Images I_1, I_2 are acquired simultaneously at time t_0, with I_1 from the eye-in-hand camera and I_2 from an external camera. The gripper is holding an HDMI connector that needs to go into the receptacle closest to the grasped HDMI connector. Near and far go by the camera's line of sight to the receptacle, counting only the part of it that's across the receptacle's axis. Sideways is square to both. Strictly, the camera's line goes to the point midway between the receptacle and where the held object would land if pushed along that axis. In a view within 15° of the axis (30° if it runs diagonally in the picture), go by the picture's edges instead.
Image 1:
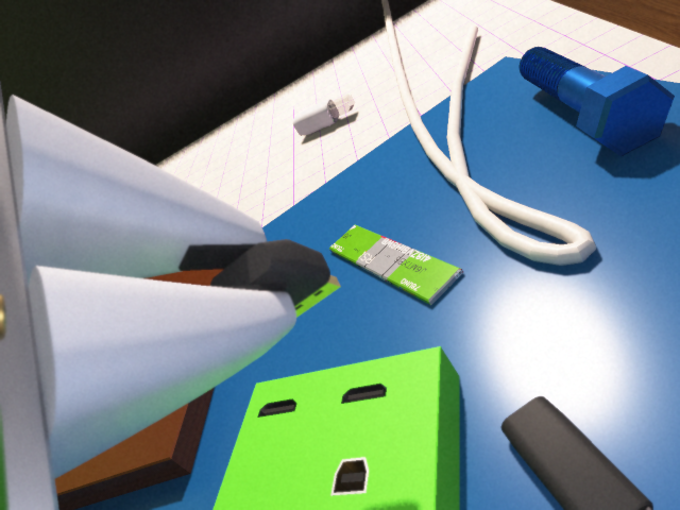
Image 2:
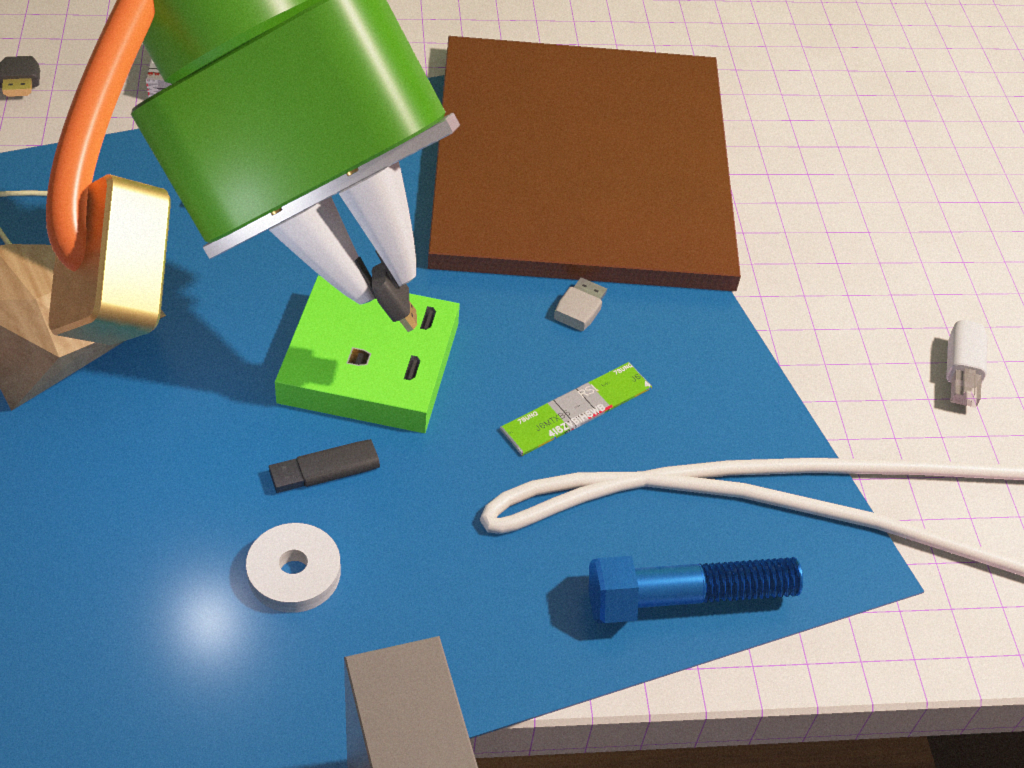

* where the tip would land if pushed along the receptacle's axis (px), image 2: (410, 380)
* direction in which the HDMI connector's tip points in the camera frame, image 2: [0.47, 0.65, 0.60]
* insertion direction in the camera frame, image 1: [0.48, 0.70, 0.52]
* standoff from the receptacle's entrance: 38.7 mm

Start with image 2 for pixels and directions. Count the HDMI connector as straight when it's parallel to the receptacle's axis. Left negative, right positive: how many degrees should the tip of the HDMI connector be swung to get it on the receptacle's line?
-32°

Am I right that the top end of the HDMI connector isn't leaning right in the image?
Yes

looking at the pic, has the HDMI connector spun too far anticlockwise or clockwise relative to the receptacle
anticlockwise

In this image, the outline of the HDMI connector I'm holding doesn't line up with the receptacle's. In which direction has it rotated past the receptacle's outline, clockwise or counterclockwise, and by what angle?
Counterclockwise, 18°.
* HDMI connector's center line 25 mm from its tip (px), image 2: (380, 277)
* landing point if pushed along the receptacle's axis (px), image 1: (386, 386)
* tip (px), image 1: (315, 294)
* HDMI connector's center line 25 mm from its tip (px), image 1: (244, 275)
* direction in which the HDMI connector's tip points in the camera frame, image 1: [0.51, 0.22, 0.83]

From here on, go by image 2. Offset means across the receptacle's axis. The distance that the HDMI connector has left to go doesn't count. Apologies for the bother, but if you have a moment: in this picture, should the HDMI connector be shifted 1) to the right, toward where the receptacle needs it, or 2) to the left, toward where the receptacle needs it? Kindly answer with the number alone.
1

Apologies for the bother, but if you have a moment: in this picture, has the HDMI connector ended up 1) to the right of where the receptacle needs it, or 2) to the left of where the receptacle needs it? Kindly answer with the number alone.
2

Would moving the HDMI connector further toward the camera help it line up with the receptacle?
No
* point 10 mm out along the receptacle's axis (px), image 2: (413, 353)
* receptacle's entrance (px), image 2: (412, 368)
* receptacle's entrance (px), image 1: (364, 393)
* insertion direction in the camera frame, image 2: [-0.08, 0.64, 0.77]

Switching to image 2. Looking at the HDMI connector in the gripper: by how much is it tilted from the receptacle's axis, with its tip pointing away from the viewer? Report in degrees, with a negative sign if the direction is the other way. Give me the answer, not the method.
-9

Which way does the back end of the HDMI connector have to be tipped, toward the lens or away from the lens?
Toward the lens
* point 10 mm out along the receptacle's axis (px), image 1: (347, 372)
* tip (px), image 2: (412, 320)

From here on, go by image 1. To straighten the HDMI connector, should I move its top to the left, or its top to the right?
Top to the right

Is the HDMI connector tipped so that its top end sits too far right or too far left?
left
